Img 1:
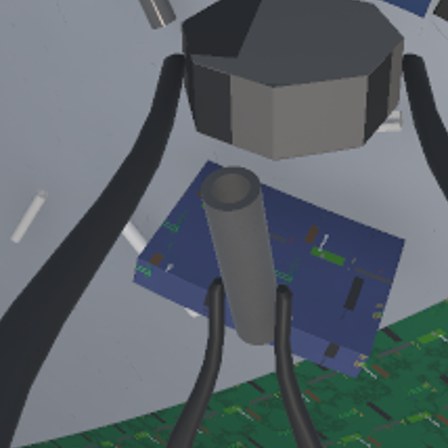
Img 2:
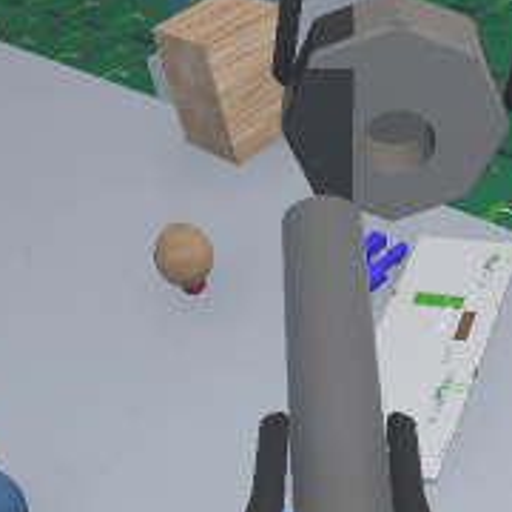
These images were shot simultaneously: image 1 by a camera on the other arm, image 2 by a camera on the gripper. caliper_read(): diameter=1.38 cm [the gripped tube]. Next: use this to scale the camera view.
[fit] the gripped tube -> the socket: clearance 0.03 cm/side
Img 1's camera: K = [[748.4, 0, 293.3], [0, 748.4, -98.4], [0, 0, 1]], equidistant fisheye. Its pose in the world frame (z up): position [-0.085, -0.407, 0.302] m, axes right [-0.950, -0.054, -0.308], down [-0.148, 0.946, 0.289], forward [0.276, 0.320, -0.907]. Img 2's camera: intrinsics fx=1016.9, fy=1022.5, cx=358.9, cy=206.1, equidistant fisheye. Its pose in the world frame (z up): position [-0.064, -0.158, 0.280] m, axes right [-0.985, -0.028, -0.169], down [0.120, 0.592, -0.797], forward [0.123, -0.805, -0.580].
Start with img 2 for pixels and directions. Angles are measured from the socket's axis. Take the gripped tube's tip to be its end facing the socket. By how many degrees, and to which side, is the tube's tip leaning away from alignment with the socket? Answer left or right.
2.9 degrees, left
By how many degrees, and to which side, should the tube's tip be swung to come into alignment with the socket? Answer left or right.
2.9 degrees, right
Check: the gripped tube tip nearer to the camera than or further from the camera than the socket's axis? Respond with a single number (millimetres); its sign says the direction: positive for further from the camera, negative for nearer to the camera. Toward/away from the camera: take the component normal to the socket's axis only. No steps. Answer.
-0.8
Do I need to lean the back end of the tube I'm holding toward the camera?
Yes.
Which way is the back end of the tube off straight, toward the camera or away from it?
Away from the camera, by 11.6°.
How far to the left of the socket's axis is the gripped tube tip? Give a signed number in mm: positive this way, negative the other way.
14.1
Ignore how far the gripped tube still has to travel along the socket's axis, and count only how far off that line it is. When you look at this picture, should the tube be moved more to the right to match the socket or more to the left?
right
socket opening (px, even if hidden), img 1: (294, 93)
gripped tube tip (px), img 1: (230, 188)
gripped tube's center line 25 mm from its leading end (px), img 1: (243, 251)
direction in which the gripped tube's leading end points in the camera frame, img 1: [-0.07, -0.89, -0.46]
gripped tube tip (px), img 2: (322, 224)
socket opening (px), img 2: (398, 142)
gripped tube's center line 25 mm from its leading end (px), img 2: (330, 344)
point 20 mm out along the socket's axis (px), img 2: (403, 201)
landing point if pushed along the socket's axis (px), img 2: (323, 142)
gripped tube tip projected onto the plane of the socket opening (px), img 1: (227, 88)
